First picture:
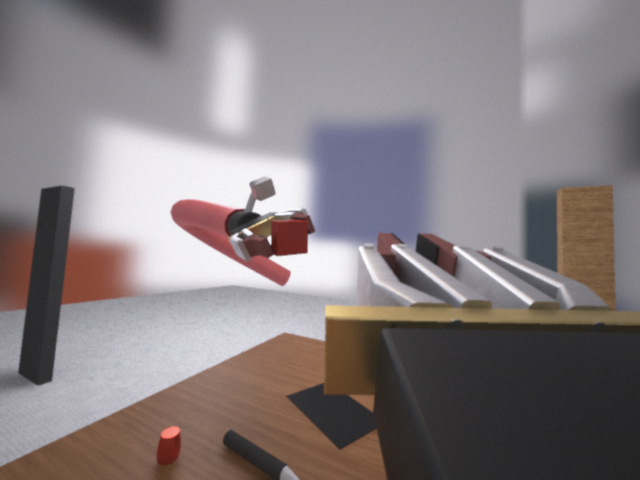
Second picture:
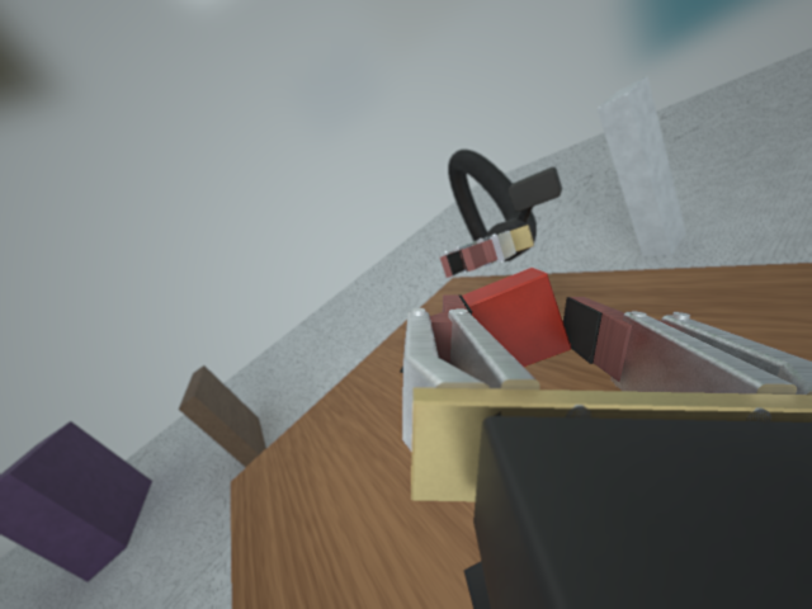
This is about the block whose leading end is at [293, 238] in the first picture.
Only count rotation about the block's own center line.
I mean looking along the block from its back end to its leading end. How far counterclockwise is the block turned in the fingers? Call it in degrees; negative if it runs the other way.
24
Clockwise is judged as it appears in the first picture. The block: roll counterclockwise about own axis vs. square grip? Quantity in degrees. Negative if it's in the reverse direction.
-24
